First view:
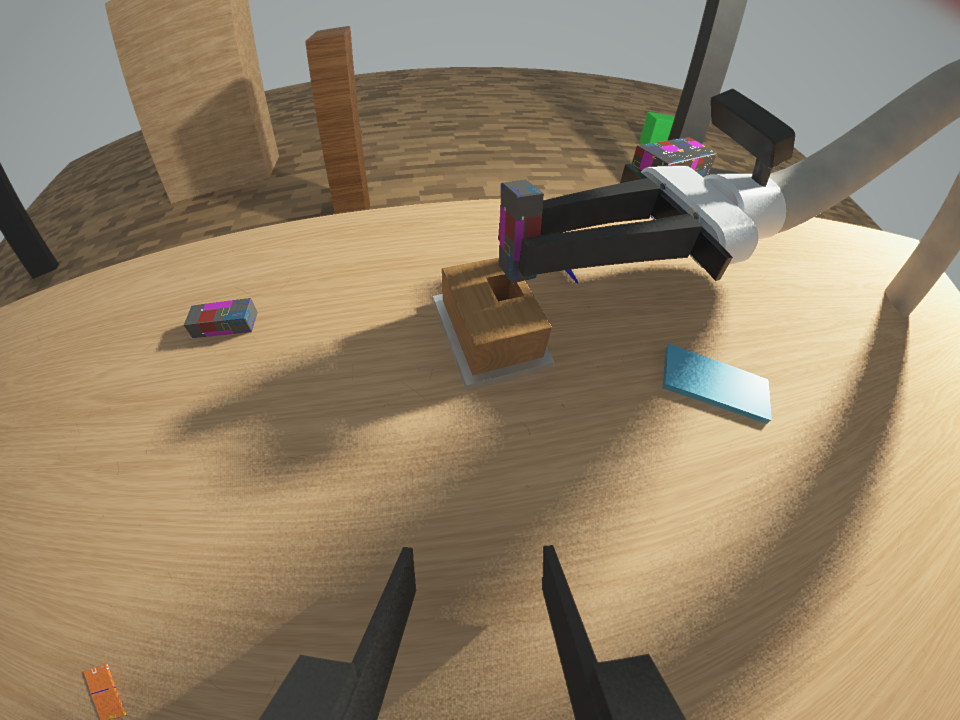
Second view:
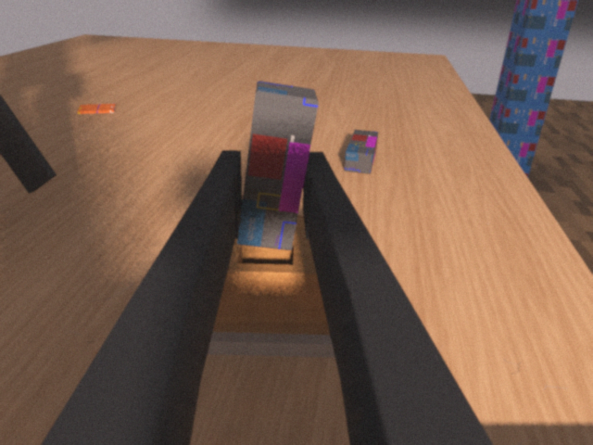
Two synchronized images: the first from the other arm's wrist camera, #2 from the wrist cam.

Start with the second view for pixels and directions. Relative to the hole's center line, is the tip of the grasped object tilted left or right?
left

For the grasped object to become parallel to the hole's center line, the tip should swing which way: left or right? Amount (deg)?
right, 8 degrees

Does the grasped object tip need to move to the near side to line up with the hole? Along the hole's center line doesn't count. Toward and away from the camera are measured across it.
no

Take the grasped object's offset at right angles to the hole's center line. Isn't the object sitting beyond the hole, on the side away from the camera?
No

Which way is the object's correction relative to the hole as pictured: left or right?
Right

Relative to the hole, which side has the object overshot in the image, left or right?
Left
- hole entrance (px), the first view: (505, 286)
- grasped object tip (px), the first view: (517, 272)
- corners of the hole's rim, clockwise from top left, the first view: (485, 277), (511, 272), (524, 295), (498, 301)
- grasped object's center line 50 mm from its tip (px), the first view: (521, 193)
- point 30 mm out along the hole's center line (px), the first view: (510, 246)
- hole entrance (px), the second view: (266, 252)
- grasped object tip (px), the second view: (264, 237)
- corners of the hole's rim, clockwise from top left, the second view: (241, 240), (293, 241), (293, 265), (237, 263)
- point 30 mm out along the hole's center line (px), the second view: (266, 180)
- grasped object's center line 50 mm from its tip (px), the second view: (285, 100)
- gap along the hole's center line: 10 mm
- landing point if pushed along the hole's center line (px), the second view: (264, 261)
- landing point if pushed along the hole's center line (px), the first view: (515, 285)
